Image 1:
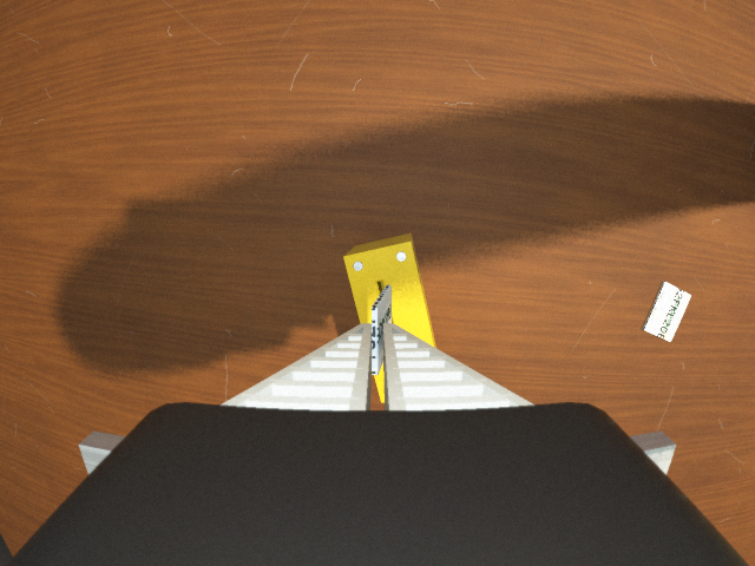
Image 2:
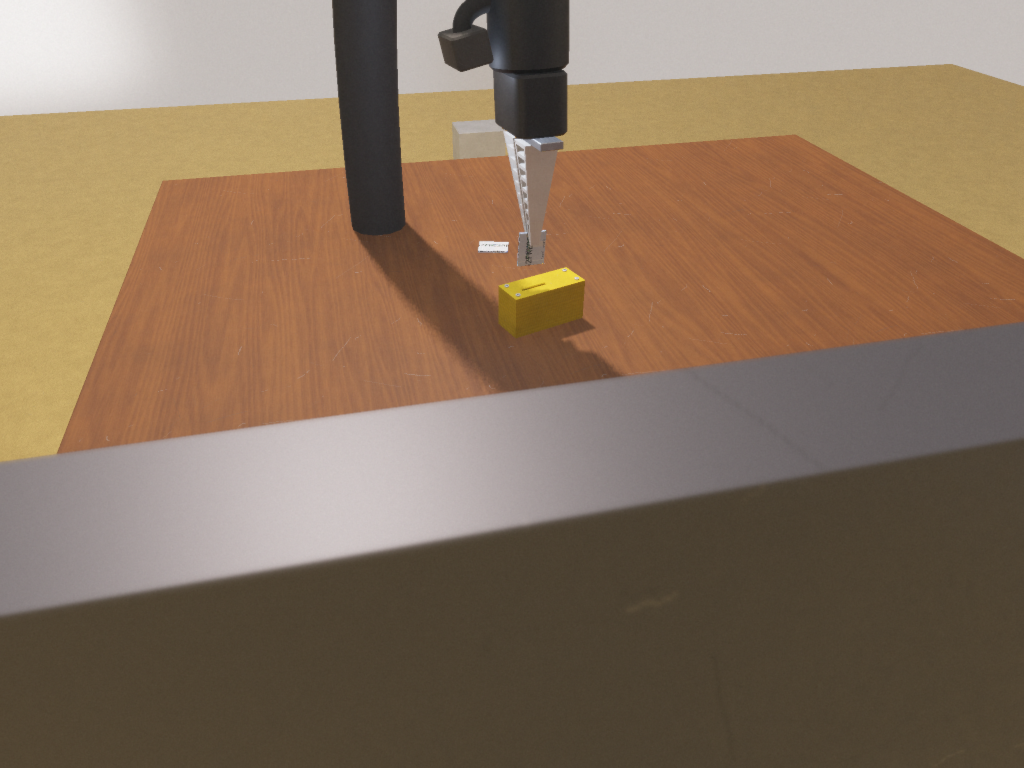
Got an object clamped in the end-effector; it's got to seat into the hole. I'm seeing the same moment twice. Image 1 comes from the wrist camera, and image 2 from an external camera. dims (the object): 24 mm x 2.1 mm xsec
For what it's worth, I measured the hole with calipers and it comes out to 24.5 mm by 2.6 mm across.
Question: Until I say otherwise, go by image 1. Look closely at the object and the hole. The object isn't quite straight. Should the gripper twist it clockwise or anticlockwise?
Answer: anticlockwise
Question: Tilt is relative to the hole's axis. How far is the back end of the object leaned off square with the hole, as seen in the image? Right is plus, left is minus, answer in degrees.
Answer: -5°
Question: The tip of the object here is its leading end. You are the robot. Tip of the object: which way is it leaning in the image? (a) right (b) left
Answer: a
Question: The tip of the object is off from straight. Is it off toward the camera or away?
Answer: toward
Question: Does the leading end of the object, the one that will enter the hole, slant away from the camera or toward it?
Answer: toward
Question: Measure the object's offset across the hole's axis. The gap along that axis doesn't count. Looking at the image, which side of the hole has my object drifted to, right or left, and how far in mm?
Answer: Right, 1.8 mm
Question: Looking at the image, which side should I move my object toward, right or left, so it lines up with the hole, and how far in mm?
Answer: Left, 1.8 mm
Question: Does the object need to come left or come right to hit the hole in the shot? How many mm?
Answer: Left, 1.8 mm
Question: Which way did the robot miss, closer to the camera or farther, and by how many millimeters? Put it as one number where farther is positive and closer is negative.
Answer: -3.5 mm
